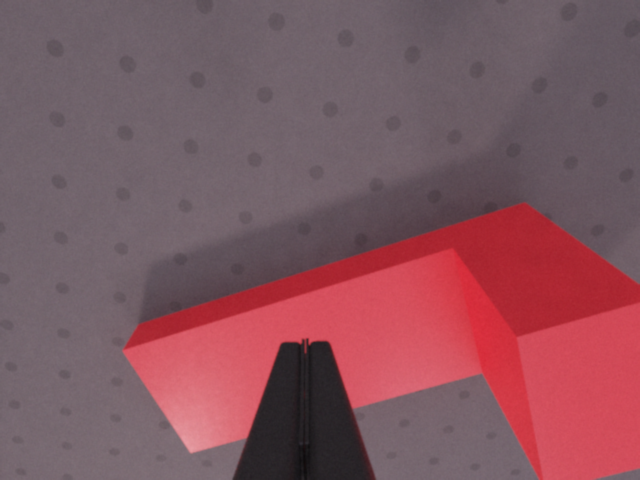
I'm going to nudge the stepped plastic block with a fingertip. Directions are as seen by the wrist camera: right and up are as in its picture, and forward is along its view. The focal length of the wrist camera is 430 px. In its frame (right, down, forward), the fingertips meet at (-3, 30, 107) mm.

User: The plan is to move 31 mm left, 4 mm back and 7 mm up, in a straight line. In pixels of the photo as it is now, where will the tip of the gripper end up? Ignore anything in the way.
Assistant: (173, 334)

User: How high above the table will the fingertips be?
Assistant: 42 mm

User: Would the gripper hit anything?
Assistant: No
